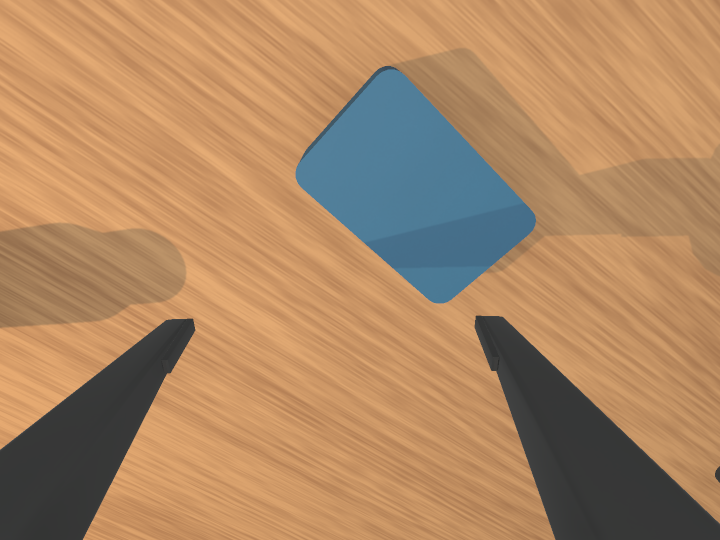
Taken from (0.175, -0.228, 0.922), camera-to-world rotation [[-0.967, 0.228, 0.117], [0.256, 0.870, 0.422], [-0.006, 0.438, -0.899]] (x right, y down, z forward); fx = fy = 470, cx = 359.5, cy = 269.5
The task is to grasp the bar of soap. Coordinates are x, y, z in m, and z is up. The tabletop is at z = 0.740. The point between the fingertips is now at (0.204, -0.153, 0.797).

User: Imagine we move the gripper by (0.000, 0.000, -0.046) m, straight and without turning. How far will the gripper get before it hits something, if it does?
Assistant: About 0.034 m
